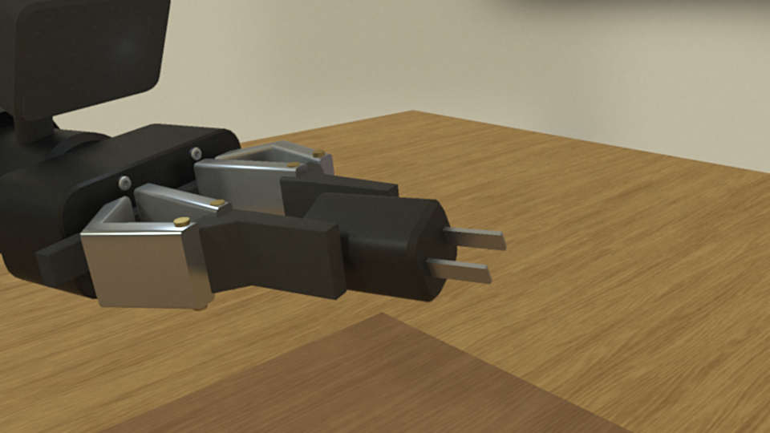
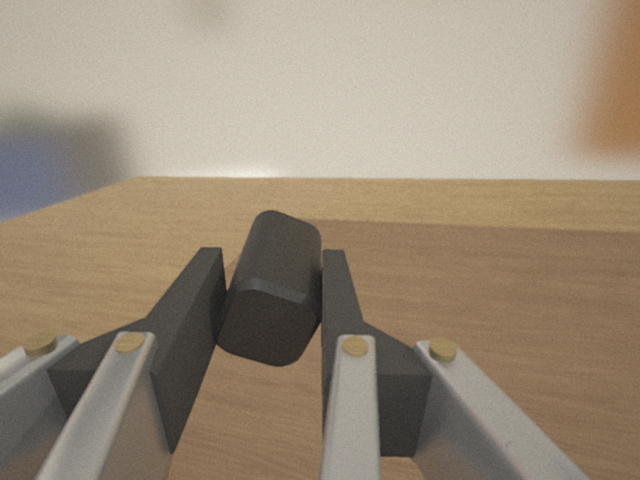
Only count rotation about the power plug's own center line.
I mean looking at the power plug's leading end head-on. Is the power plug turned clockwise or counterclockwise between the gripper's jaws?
counterclockwise
